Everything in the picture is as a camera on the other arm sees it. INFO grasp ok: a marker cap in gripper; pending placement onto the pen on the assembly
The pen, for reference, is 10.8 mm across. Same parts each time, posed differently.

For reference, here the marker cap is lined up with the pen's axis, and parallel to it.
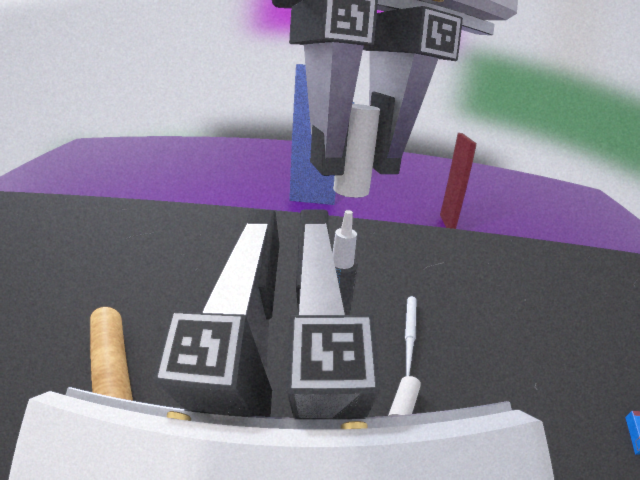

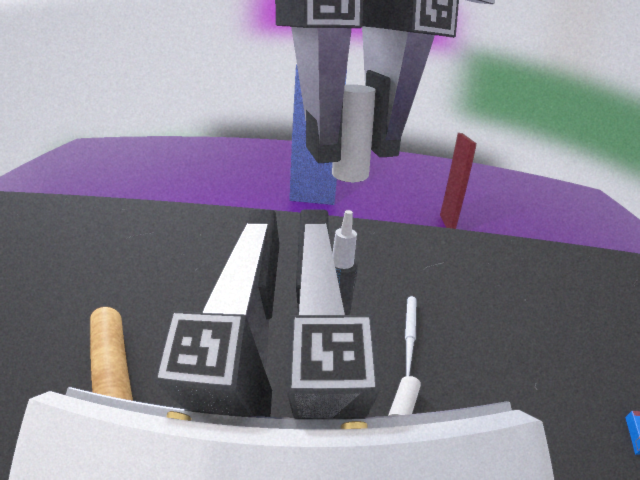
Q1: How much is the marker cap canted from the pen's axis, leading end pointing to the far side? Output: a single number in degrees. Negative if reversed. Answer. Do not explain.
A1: +7
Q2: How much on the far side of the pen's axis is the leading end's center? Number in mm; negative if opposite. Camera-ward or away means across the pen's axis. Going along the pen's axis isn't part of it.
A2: -1
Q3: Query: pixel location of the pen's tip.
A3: [348, 211]
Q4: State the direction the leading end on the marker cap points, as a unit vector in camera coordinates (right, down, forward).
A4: [-0.01, 0.80, 0.60]
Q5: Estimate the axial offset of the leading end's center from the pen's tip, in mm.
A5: 18 mm

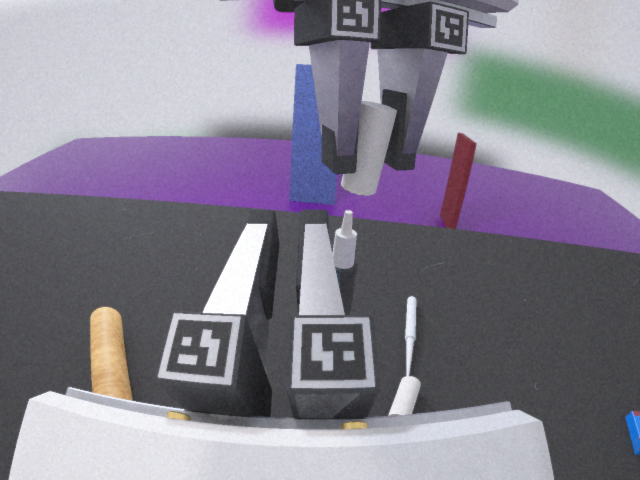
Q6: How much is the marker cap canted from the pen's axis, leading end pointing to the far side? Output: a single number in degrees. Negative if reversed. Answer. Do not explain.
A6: +1
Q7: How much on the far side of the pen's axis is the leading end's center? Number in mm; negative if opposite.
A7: +1
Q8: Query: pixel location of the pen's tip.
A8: [348, 211]
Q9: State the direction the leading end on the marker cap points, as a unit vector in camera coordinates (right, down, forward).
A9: [-0.17, 0.83, 0.52]
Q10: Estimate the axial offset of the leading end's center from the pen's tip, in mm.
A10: 12 mm

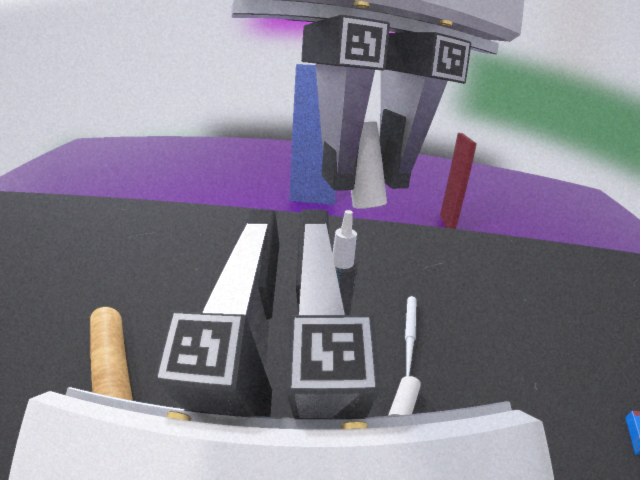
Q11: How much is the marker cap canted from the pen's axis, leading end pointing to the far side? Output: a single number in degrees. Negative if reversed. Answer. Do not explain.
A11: -15
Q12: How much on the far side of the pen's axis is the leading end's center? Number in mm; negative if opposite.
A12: +4
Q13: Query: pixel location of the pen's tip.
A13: [348, 211]
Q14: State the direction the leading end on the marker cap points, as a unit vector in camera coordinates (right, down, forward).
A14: [0.14, 0.96, 0.23]
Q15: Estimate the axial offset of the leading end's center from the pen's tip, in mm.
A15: 3 mm

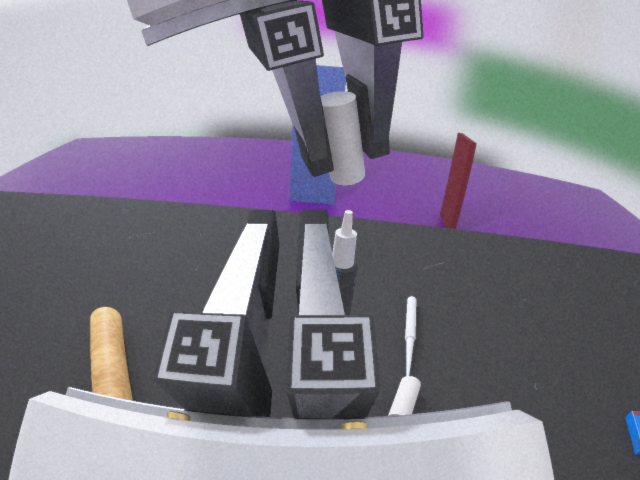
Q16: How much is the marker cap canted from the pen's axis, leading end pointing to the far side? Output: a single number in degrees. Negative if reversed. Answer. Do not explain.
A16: +16
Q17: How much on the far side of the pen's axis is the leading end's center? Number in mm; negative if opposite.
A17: +5
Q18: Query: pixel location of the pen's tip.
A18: [348, 211]
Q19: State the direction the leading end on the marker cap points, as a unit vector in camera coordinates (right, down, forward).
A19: [0.17, 0.70, 0.69]
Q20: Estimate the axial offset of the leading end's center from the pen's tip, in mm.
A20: 15 mm

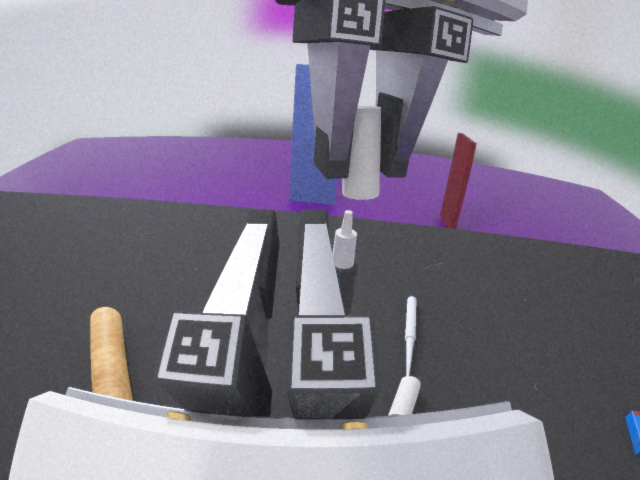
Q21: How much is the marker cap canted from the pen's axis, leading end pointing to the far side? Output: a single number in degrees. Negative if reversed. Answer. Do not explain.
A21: -3
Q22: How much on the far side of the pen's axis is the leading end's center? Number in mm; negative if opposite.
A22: -3
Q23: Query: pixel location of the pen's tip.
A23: [348, 211]
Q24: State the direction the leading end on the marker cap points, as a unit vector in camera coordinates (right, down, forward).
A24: [0.03, 0.90, 0.44]
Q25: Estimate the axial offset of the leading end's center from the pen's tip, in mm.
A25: 10 mm

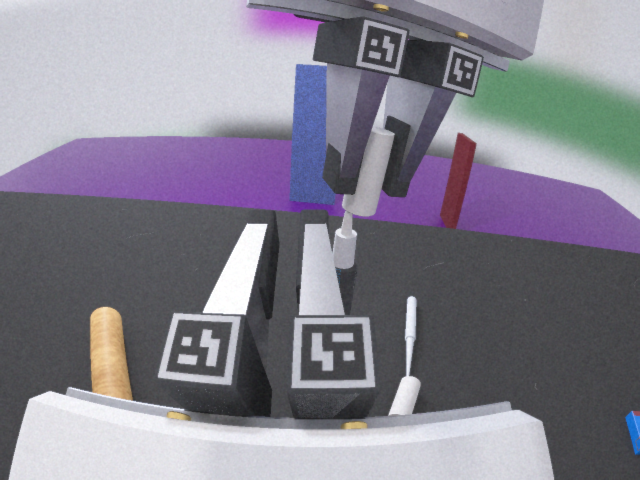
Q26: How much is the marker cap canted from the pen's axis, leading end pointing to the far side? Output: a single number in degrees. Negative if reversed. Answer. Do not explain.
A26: -1
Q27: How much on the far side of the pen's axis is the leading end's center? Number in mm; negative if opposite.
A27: +3
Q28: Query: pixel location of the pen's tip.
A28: [348, 211]
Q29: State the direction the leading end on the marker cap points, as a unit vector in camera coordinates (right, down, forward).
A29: [-0.16, 0.86, 0.49]
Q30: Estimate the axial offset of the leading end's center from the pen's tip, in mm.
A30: 1 mm

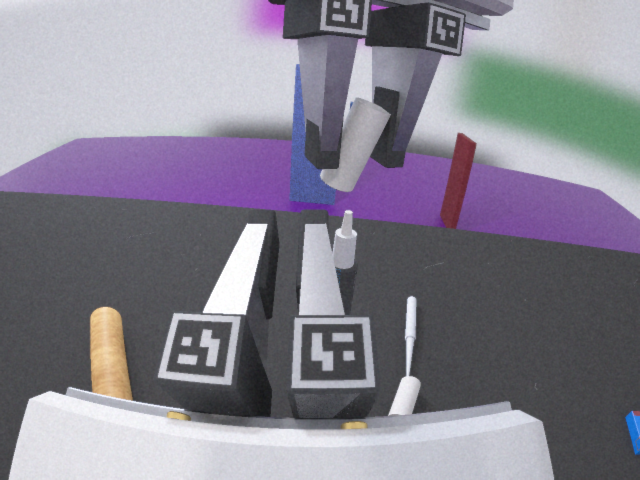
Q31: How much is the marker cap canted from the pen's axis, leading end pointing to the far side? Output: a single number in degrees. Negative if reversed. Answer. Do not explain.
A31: +3
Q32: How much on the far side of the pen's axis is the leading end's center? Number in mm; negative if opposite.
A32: +1
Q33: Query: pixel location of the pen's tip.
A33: [348, 211]
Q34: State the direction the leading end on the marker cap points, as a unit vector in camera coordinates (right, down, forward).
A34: [-0.38, 0.76, 0.53]
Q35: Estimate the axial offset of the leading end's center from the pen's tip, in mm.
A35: 13 mm
